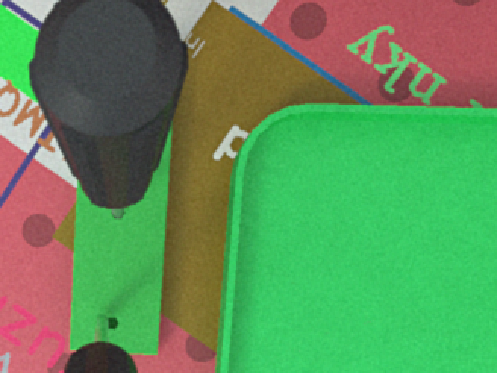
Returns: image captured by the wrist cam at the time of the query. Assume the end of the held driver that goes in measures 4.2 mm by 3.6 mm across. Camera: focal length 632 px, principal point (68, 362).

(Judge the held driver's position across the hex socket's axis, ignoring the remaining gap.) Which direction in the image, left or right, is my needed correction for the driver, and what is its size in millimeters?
Right, 3.4 mm

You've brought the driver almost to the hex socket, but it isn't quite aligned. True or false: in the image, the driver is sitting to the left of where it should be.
True

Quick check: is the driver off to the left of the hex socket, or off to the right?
It's off to the left.

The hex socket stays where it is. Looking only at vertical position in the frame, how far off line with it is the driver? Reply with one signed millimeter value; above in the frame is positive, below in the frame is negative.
+1.5 mm

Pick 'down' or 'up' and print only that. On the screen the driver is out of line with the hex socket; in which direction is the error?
up

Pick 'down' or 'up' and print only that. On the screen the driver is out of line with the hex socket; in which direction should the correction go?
down

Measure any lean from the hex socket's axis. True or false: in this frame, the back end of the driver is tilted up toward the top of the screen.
False

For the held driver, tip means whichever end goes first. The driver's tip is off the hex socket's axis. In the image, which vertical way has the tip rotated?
Up

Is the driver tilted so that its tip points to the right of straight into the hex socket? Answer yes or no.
no

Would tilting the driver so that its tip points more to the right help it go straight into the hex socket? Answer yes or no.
yes

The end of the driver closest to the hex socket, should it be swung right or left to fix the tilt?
It should be swung right.
